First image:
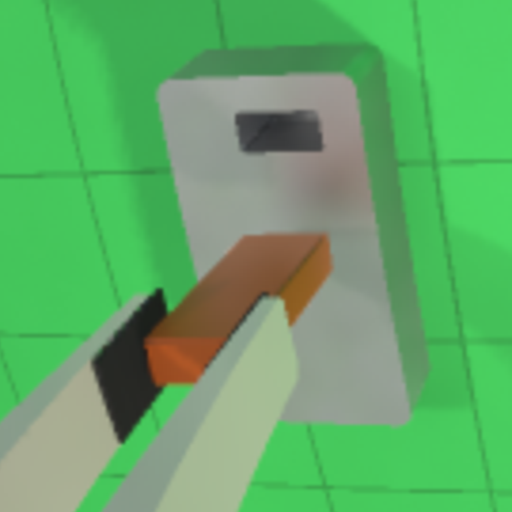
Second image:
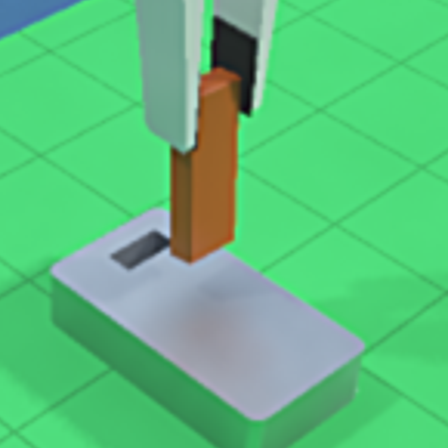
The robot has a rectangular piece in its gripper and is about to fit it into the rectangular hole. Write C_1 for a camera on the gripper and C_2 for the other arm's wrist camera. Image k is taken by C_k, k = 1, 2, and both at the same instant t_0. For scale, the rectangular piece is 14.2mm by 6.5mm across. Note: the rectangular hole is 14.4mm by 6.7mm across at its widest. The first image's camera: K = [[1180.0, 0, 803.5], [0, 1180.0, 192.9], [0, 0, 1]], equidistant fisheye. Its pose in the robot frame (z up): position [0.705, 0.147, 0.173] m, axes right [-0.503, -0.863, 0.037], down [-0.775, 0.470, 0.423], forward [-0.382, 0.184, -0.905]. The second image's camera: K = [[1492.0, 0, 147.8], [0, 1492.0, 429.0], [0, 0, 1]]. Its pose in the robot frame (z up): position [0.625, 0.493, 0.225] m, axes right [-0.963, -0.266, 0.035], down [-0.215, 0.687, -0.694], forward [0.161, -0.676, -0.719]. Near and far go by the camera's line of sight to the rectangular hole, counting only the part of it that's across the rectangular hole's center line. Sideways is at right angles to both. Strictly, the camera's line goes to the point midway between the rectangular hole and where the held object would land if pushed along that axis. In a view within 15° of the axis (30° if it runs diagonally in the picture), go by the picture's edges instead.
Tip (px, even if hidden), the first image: (288, 252)
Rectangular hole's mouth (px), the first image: (278, 132)
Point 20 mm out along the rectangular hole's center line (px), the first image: (228, 186)
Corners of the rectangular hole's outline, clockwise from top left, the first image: (233, 112), (318, 110), (324, 151), (241, 153)
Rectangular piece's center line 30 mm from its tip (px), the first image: (219, 335)
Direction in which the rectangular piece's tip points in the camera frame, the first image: [-0.09, -0.31, 0.95]
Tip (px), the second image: (202, 248)
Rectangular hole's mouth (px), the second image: (142, 249)
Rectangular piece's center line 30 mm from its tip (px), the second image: (204, 120)
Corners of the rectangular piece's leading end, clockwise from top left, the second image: (172, 255), (214, 232), (232, 242), (190, 265)
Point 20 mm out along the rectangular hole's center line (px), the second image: (145, 175)
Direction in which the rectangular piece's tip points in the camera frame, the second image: [0.01, 0.78, 0.63]
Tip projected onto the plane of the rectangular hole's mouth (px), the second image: (200, 280)
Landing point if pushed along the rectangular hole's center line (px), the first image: (307, 226)
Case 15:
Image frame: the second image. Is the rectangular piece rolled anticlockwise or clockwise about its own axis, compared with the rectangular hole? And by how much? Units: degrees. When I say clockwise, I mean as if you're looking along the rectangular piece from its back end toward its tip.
0°
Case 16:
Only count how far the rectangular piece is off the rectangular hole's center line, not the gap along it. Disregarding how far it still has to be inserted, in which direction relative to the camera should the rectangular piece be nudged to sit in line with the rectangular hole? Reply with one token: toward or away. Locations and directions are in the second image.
away
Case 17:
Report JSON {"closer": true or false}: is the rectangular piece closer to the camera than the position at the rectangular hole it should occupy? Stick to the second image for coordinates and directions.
{"closer": true}
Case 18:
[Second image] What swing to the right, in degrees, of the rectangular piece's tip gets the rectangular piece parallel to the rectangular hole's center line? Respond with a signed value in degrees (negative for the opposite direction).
-3
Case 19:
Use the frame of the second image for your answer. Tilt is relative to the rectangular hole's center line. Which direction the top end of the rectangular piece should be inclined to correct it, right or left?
It should be inclined to the right.
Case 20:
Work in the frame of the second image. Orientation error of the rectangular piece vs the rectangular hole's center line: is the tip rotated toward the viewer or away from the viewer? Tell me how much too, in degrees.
Toward, 7°
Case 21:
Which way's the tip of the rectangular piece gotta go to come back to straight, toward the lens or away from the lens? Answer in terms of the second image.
Away
